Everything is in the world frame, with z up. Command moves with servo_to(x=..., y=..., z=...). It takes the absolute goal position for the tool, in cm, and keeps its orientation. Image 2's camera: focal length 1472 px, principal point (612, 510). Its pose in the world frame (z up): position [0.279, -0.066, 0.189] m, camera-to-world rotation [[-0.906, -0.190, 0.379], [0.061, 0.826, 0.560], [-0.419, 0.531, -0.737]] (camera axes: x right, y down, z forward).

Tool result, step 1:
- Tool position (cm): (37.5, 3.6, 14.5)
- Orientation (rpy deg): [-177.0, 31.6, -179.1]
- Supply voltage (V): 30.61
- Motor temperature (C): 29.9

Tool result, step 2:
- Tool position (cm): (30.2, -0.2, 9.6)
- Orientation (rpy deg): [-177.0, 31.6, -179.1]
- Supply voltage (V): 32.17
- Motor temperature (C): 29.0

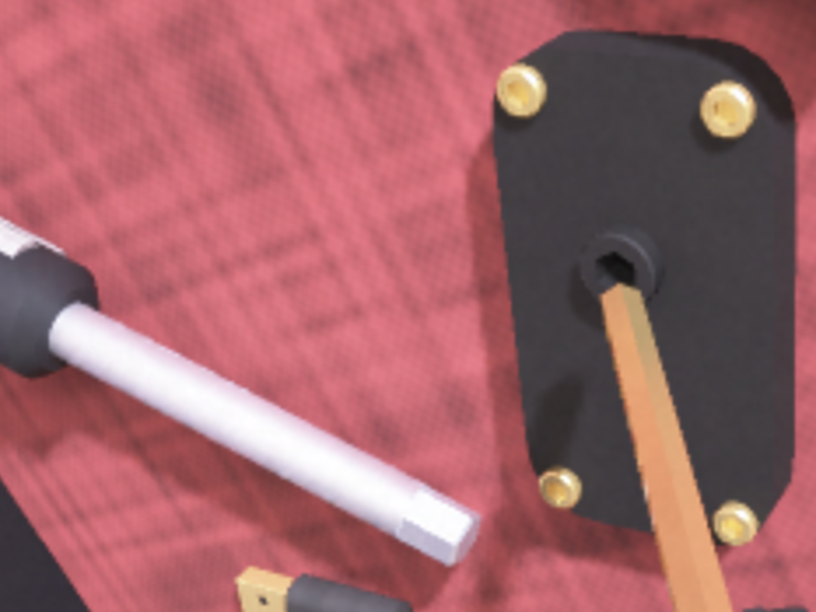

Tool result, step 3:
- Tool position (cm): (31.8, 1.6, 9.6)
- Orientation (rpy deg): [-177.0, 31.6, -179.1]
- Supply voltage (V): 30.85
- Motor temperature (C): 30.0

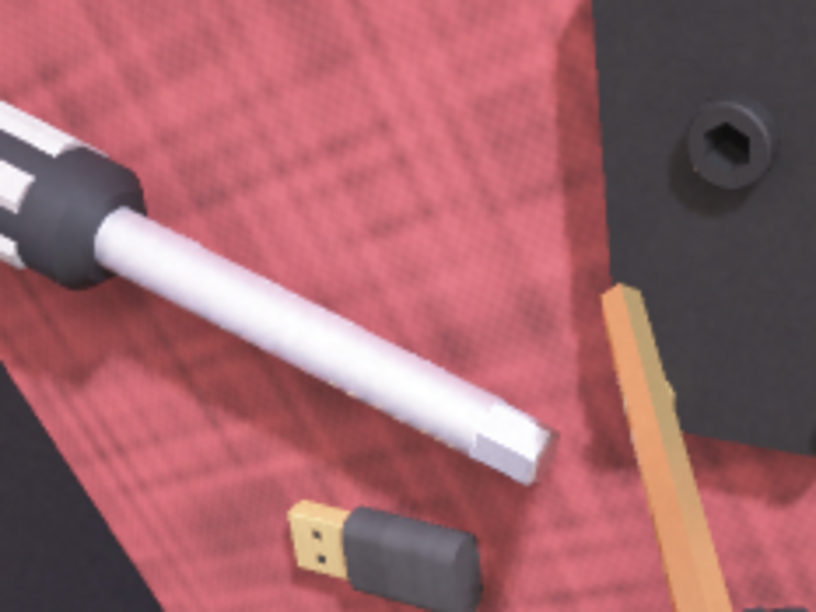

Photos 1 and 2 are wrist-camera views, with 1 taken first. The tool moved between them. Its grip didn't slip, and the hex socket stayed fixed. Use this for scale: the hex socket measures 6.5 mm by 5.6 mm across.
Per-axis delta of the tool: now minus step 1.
(-5.7, -2.0, -4.9)
